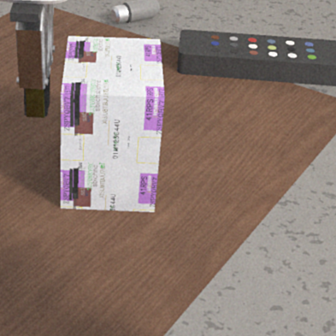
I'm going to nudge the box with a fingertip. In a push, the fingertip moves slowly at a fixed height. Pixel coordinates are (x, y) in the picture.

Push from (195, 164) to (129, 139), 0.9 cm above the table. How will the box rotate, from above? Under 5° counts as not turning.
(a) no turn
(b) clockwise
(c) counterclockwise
c
